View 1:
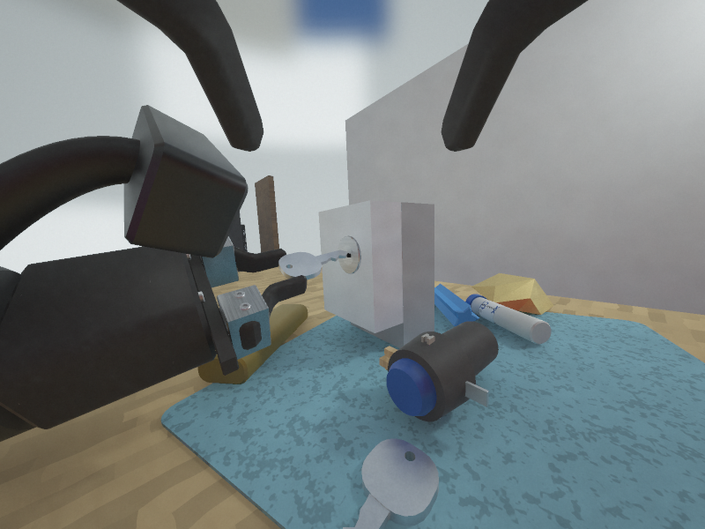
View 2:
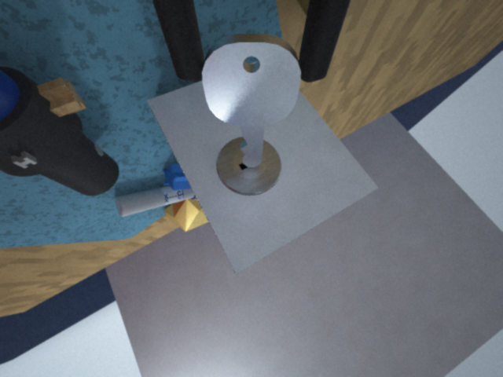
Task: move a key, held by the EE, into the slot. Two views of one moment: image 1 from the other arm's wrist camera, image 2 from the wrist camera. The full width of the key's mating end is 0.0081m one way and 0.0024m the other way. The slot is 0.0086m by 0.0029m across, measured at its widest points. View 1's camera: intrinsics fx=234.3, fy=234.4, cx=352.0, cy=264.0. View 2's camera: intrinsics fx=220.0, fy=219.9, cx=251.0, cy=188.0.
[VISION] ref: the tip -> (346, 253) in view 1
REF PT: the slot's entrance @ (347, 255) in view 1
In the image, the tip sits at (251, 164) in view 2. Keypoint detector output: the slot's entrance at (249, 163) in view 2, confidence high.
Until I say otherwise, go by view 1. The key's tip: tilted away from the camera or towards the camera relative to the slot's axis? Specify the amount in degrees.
1° towards
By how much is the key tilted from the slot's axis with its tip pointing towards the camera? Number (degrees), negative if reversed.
1
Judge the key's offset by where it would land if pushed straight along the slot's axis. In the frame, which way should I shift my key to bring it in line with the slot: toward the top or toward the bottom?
bottom
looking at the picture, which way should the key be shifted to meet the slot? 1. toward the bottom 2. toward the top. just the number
1
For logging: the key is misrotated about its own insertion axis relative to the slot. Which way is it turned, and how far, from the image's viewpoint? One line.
clockwise 30 degrees
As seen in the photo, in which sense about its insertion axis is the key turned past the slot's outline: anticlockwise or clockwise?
clockwise
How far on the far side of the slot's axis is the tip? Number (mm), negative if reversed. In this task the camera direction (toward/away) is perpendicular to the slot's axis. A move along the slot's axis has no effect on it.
0.0
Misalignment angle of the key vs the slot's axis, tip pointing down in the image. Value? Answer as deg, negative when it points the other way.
-8
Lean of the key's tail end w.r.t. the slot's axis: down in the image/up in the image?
Down
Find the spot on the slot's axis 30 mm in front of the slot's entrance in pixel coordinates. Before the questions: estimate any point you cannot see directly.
(309, 259)
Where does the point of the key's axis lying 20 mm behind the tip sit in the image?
(322, 259)
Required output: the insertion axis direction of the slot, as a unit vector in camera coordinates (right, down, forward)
[0.81, -0.11, 0.58]
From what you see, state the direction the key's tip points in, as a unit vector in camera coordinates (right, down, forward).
[0.80, -0.24, 0.55]
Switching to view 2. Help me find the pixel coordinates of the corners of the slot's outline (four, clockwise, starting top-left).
(238, 164), (256, 156), (260, 161), (242, 170)
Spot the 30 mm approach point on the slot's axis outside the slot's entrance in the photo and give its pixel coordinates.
(255, 114)
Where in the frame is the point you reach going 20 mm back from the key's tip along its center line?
(251, 130)
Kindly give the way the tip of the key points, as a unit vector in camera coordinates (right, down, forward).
[0.00, 0.47, 0.88]
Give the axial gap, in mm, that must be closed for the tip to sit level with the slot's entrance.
0.8 mm
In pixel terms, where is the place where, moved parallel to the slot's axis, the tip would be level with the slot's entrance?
(251, 165)
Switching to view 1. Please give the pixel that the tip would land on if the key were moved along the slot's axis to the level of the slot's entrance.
(347, 253)
